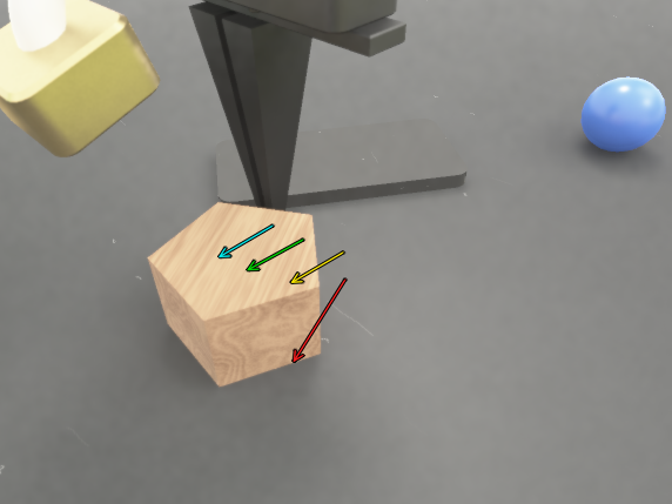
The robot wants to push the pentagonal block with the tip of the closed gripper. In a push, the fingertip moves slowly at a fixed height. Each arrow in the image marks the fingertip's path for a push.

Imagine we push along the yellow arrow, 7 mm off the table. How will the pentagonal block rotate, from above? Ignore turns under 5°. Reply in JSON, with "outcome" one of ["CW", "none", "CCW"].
{"outcome": "none"}
